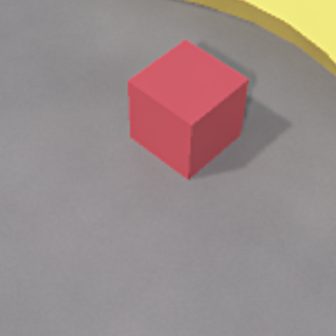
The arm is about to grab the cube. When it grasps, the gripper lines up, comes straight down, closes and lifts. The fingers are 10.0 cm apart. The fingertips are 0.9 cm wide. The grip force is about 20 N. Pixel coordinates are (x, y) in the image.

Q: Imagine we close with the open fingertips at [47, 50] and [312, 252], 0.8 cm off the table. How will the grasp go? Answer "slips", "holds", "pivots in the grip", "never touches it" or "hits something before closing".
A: holds
